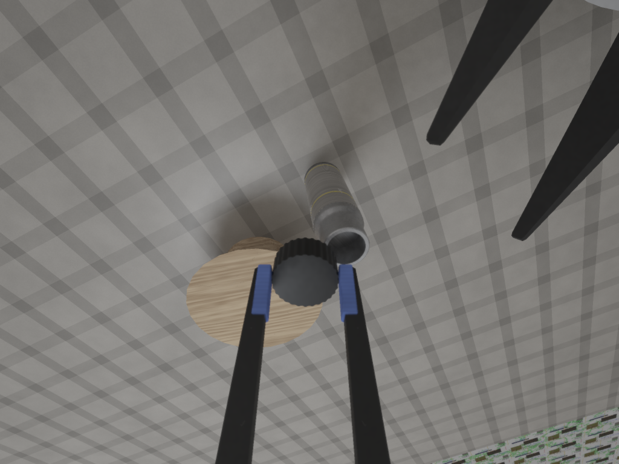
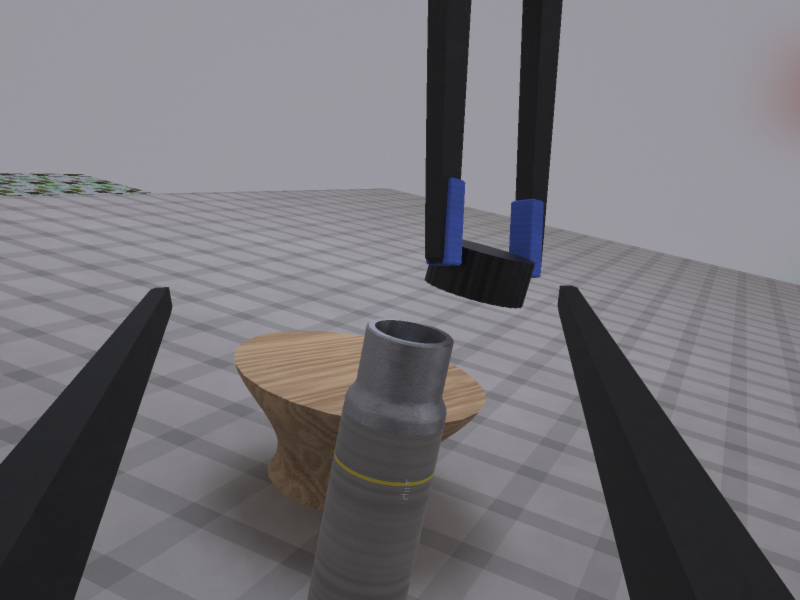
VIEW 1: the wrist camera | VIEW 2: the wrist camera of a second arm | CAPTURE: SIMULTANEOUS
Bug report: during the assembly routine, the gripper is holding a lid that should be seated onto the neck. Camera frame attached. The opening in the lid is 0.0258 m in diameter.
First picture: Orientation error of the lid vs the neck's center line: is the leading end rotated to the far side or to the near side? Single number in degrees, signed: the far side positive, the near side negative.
1.4

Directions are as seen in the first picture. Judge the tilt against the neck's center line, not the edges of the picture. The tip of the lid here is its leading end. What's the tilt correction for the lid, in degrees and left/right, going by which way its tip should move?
4.9° left

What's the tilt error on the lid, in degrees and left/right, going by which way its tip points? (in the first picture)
4.9° right

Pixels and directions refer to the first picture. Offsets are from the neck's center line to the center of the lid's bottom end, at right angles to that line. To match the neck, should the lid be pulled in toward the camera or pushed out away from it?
Pushed out

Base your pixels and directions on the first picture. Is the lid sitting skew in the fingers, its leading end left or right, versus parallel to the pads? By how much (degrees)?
0.0 degrees

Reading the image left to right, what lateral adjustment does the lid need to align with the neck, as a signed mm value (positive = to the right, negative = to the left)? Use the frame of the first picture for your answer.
+21 mm

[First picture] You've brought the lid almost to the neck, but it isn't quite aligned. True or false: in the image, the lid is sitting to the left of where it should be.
True
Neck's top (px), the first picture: x=346, y=248
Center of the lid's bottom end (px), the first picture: x=305, y=263
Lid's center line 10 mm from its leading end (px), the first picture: x=305, y=277
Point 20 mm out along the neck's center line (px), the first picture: x=354, y=273
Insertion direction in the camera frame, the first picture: [-0.09, -0.52, 0.85]
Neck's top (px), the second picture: x=410, y=331
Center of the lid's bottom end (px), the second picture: x=473, y=292
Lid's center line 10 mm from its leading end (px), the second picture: x=482, y=259
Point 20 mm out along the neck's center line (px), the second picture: x=424, y=261
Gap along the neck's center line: 11 mm
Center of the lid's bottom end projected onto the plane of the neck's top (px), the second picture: x=465, y=328
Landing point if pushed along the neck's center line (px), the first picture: x=303, y=250
